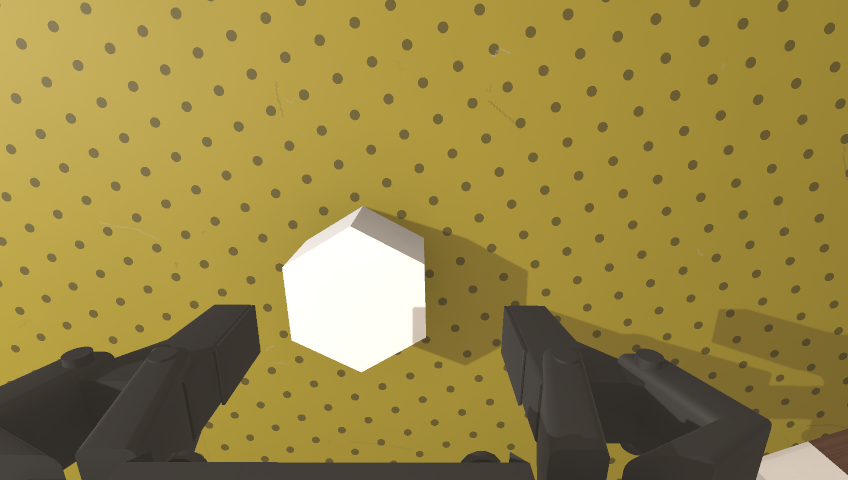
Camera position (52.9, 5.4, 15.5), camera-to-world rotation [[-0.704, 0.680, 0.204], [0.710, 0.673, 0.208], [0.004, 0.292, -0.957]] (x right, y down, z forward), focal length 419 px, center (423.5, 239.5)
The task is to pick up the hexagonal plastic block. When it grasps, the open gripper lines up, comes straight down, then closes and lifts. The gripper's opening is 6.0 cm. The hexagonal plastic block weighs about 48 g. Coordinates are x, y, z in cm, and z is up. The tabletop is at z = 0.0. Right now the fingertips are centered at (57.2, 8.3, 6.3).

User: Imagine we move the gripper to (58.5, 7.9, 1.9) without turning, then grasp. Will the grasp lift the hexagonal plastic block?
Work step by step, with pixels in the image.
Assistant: Open fingertips: (272, 282) and (443, 282)
Their height above the table: 1.9 cm
Way in: clear.
The fingers overlap it by 1.1 cm from their tips.
Width at the pads: 4.5 cm
Once gripped, the pads press on it head-on.
Weight: about 48 g
Center of mass: (362, 285), 0.3 cm horizontally from the middle of where it's gripped
The pads can hold that.
Answer: Yes.

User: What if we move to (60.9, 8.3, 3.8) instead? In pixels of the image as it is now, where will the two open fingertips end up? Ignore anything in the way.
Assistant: (216, 361) and (403, 362)

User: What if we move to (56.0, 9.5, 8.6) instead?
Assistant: (304, 381) and (612, 382)

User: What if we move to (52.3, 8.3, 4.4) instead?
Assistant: (401, 174) and (627, 176)

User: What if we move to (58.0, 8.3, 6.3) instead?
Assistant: (238, 348) and (479, 349)
